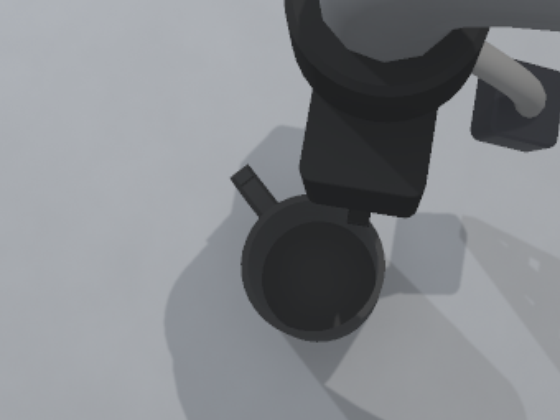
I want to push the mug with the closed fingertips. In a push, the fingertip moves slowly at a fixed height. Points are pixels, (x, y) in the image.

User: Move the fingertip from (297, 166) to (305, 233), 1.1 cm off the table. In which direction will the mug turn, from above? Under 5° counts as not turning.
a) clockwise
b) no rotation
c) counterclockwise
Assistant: b
